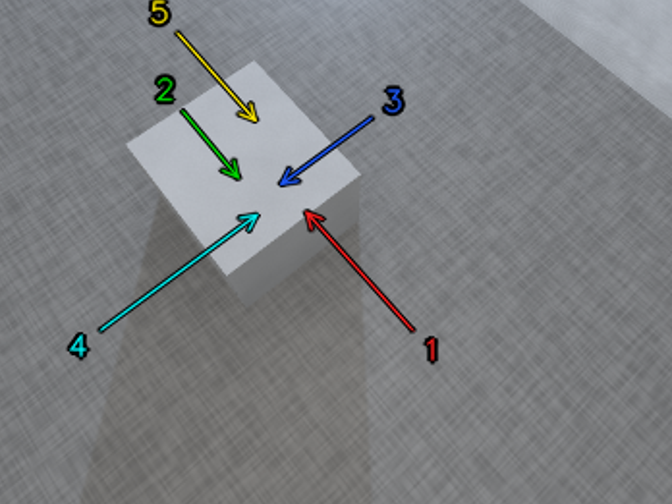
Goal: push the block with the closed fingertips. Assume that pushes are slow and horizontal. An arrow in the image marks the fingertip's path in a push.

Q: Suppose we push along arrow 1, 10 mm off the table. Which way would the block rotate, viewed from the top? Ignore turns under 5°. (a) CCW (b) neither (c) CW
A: a
